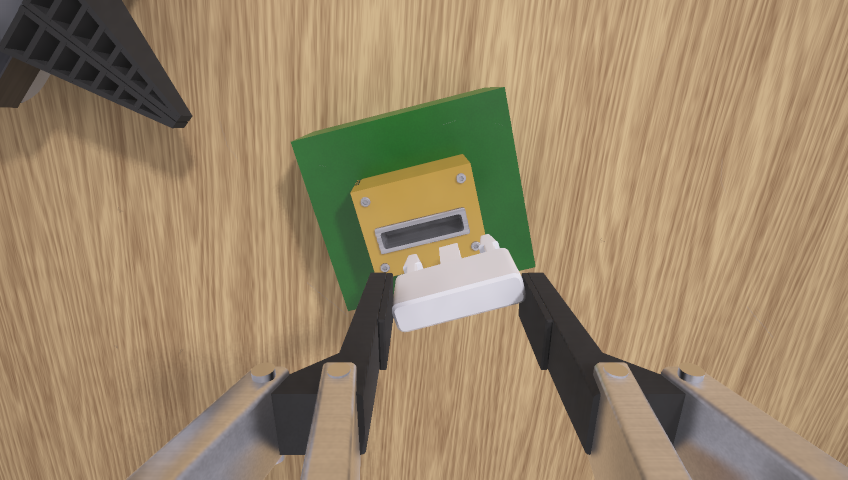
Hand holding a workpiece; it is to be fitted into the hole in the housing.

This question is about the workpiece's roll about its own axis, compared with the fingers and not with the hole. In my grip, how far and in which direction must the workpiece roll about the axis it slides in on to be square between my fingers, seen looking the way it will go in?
16.3° clockwise
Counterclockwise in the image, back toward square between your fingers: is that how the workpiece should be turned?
No
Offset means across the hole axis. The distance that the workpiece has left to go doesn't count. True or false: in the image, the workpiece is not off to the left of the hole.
True
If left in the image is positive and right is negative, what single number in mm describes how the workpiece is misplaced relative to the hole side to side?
-10.2 mm
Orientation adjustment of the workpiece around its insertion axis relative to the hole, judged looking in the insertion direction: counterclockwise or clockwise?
clockwise
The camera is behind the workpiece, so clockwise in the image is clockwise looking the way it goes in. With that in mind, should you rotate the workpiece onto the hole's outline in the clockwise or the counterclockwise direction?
Rotate it in the clockwise direction.
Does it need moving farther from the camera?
No.
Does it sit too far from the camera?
Yes.
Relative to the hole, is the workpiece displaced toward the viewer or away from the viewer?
Away from the viewer
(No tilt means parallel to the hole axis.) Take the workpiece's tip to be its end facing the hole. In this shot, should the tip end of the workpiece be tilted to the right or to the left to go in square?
It should be tilted to the left.
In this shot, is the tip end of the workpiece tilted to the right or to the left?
It's tilted to the right.
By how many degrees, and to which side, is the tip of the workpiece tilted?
2.0° to the right
